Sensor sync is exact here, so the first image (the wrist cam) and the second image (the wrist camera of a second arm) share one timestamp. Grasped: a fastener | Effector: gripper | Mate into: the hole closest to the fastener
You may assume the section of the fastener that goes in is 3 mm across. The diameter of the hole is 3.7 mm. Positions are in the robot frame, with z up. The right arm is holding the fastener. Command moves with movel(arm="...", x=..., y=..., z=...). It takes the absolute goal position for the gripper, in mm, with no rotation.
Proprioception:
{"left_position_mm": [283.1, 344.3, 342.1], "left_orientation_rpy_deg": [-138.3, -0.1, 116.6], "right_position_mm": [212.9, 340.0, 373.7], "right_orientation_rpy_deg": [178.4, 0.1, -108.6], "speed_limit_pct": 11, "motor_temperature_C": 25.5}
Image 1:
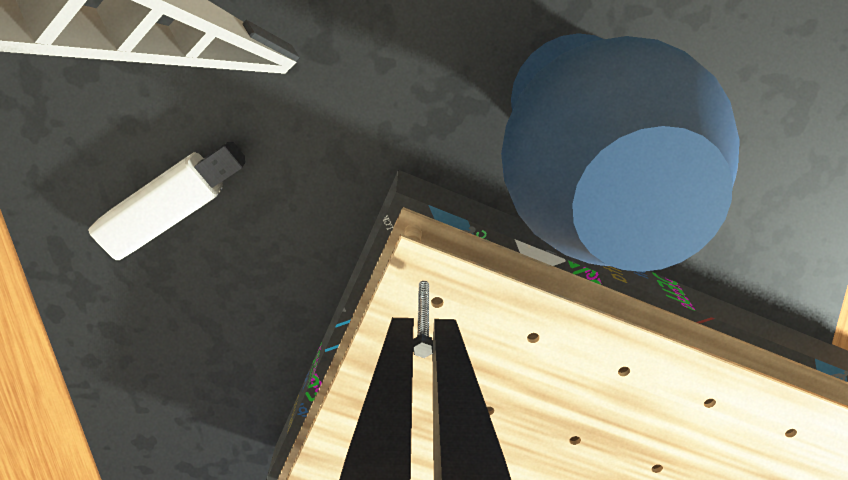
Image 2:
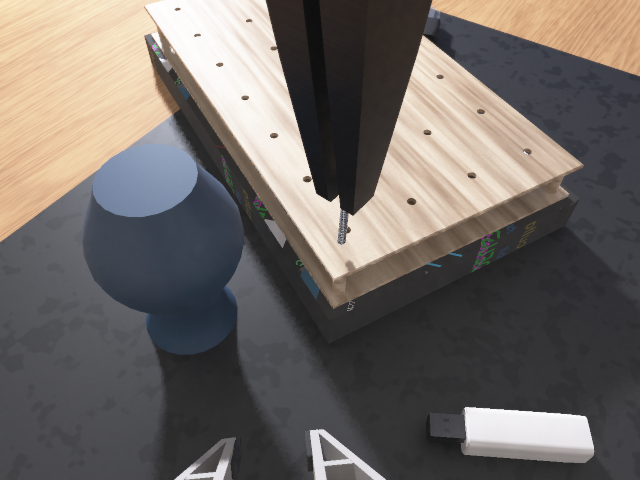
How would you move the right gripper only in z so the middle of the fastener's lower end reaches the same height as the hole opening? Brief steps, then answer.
Now at [212.9, 340.0, 373.7]
Move by [0.0, 0.0, -3.7]
x: 212.9 + 0.0 = 212.9
y: 340.0 + 0.0 = 340.0
z: 373.7 - 3.7 = 370.0
Answer: movel(arm="right", x=212.9, y=340.0, z=370.0)
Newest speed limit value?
11%
